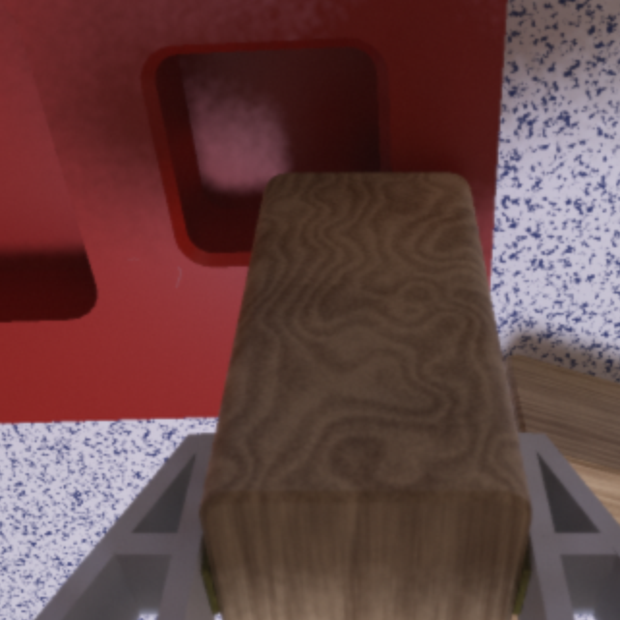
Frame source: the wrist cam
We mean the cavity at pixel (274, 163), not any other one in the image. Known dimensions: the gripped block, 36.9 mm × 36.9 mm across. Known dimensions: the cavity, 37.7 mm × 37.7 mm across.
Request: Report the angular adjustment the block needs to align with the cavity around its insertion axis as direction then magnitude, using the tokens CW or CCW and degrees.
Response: CCW 2
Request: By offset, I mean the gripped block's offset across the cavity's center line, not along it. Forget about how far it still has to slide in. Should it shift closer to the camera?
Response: Yes
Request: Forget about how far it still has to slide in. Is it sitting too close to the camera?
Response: No
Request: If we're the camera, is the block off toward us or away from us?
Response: away from us
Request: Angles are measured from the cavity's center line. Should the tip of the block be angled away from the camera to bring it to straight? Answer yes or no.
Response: yes
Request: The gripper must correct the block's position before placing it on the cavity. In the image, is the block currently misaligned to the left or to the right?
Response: To the right
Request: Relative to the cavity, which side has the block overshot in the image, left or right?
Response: Right
